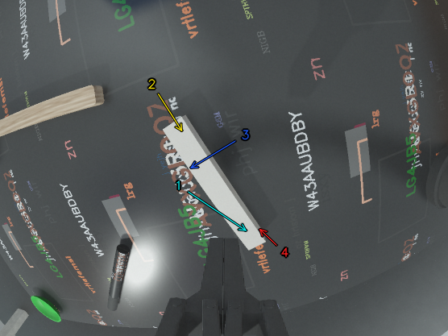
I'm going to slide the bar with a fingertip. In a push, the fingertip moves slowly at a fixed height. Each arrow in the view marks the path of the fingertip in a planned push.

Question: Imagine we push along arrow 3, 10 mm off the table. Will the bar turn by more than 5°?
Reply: Yes.

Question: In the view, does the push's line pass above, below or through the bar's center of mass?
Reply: Above it

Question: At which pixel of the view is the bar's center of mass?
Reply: [218, 187]

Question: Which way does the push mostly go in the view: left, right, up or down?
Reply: left
